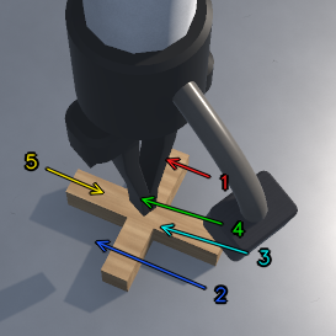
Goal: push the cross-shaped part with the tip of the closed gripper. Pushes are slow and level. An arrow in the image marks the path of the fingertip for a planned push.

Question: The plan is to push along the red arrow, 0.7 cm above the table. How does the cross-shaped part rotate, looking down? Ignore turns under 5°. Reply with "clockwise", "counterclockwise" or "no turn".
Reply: counterclockwise
